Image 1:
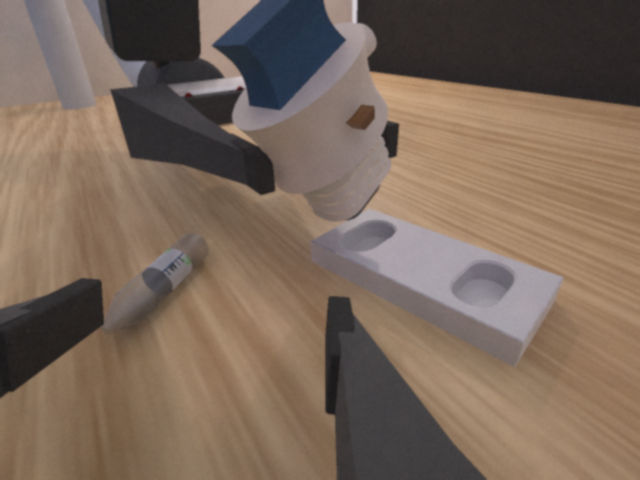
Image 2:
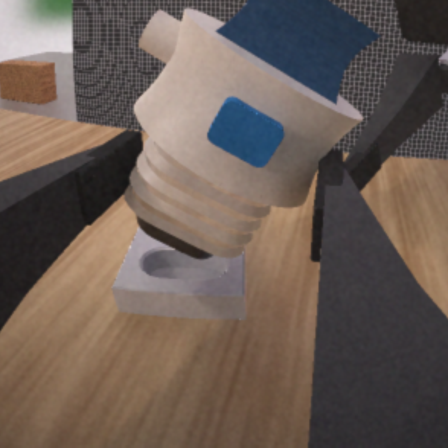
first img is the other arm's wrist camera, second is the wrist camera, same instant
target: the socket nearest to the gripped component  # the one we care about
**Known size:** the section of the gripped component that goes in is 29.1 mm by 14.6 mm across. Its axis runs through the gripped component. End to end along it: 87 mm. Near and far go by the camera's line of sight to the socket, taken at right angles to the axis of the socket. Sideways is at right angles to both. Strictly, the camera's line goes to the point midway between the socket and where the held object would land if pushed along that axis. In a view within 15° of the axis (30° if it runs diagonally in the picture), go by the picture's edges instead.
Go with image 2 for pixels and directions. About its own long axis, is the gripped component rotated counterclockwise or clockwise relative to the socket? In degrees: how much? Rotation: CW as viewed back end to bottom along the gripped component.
Clockwise, 1 deg

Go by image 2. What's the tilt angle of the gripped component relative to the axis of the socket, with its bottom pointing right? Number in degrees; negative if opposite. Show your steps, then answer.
Bottom at (175, 234)
50 mm back along its center line: (247, 109)
If it were straight, that would be at (163, 83)
The difference has a component of 81.4 px right
At about 3.49 px/mm, that's 81.4 / 3.49 = 23.3 mm
Its back end leans asin(23.3 / 50) = 28° that way, so its bottom points left
Final answer: -28

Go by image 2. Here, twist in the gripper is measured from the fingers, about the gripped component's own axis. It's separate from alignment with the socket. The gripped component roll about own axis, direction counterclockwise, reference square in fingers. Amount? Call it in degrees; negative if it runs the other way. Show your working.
Across its bottom, its midline runs from (137, 215) to (212, 252)
Square in the fingers, that would run from (141, 211) to (210, 257)
So it's rolled about 12° counterclockwise
Final answer: 12

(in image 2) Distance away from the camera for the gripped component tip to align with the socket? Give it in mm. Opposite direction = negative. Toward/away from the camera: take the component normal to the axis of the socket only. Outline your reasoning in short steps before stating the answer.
Image 2: bottom at (175, 234), socket at (183, 262)
Image 1: bottom at (357, 198), socket at (368, 234)
Let g be the gap along the axis, d the offset away from image 2's camera, and s the offset to the right in image 2
s ≈ -1.7 mm
In image 2 it looks 9.4 mm out along the axis: 0.79 g + 0.61 d = 9.4
In image 1 it looks -5.7 mm across the axis (right is positive): 0.93 d - 0.38 s = -5.7
Solving: g = 17.2 mm, d = -6.8 mm
Final answer: 6.8
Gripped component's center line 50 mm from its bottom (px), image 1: (315, 110)
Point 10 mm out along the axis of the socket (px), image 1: (369, 215)
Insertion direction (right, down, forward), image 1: [0.03, 0.86, 0.51]
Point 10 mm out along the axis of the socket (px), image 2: (180, 240)
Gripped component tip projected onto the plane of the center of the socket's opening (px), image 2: (180, 274)
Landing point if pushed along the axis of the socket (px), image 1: (357, 229)

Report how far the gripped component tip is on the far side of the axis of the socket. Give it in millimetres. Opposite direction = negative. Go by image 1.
4.3

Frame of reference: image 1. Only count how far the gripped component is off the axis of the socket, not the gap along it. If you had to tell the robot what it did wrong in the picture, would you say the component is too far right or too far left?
I'd say it's too far left.

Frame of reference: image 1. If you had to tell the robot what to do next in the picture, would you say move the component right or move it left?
I'd say move it right.
